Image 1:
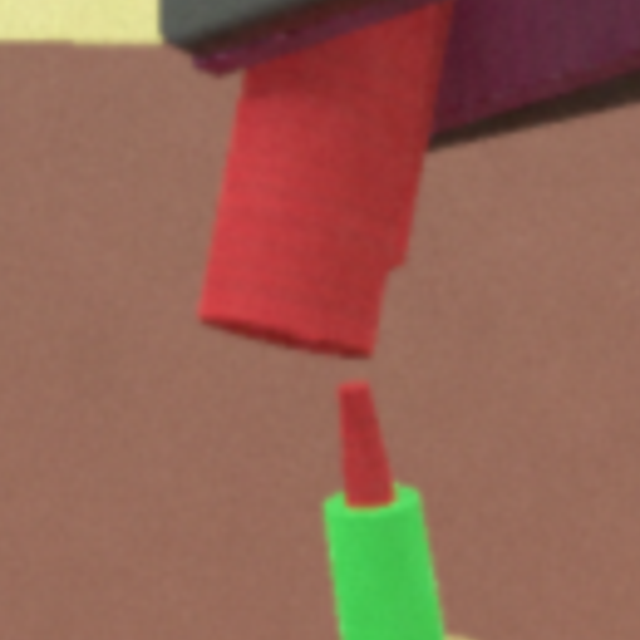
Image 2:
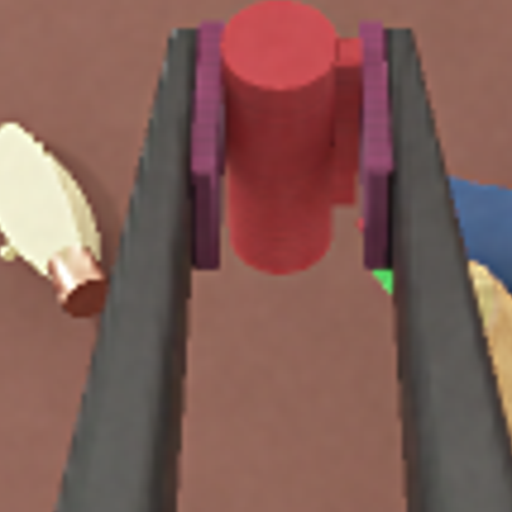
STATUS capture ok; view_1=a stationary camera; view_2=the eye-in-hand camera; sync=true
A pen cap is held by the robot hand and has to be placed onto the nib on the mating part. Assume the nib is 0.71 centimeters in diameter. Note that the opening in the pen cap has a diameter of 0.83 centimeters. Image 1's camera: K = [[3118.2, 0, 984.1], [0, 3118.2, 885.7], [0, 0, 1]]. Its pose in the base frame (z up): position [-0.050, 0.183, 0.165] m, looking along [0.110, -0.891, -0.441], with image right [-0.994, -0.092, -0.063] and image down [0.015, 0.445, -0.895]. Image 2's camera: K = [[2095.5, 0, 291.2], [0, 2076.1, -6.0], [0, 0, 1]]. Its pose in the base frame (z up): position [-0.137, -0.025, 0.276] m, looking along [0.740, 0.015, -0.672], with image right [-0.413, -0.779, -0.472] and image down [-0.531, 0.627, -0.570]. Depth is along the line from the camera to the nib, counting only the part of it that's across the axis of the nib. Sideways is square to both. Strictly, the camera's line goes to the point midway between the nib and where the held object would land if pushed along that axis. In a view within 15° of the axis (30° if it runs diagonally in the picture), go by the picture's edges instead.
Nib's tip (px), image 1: (353, 386)
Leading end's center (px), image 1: (285, 340)
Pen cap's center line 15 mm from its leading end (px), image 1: (328, 107)
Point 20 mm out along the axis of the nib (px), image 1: (305, 82)
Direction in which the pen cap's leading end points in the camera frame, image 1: [-0.19, 0.98, 0.04]
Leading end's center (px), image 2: (280, 232)
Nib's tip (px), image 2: (365, 222)
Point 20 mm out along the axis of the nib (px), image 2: (276, 125)
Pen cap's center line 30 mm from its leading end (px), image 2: (279, 56)
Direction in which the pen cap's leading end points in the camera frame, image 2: [0.00, 0.66, 0.76]
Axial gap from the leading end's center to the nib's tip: 5 mm
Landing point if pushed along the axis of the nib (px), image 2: (304, 257)
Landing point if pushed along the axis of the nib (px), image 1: (298, 422)
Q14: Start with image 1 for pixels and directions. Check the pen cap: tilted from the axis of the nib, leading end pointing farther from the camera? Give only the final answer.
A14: No
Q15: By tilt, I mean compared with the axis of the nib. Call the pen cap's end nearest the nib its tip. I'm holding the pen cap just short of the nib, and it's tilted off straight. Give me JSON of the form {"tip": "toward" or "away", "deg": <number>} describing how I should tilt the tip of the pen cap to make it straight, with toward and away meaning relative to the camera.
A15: {"tip": "away", "deg": 21}
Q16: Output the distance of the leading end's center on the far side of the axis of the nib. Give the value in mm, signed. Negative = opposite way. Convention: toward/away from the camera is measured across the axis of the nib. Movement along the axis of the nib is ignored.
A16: -7
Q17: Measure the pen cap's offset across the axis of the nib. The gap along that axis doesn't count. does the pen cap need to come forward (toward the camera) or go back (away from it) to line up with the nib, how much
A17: back, 7 mm
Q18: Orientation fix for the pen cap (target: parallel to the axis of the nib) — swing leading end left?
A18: No
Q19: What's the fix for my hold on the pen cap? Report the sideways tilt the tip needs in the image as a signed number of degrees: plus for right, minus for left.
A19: 20°
